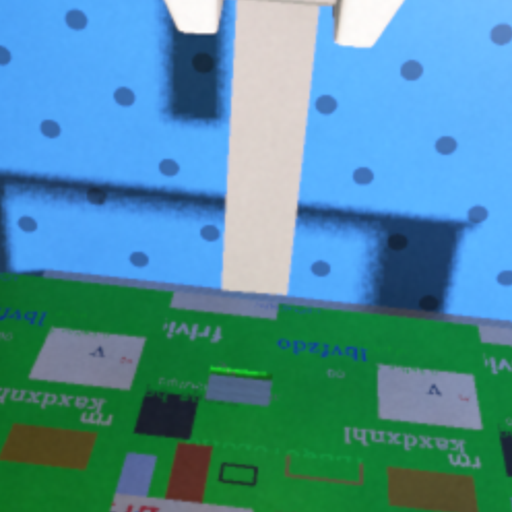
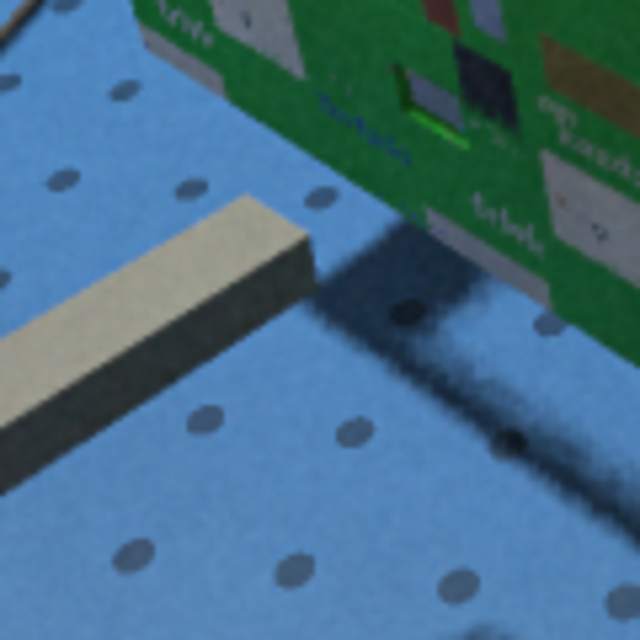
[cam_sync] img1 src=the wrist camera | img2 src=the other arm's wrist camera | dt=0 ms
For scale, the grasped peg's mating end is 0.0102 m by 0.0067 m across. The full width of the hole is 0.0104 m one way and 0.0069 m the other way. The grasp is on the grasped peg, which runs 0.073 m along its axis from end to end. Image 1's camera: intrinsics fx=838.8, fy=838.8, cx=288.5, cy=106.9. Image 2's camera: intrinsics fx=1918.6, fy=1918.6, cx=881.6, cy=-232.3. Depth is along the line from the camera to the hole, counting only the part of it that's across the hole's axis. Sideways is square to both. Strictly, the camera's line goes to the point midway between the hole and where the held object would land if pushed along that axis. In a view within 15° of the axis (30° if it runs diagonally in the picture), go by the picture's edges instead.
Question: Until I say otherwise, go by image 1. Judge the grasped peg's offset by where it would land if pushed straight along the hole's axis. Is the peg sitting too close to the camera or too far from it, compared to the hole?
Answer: Too far

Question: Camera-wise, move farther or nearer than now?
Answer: Nearer

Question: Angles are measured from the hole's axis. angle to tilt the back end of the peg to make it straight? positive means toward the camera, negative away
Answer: -5°

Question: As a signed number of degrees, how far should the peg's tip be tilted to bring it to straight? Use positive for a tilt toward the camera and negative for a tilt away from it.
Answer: +5°

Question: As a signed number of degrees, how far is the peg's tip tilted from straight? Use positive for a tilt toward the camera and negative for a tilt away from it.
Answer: -5°

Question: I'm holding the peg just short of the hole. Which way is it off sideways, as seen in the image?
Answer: Right.
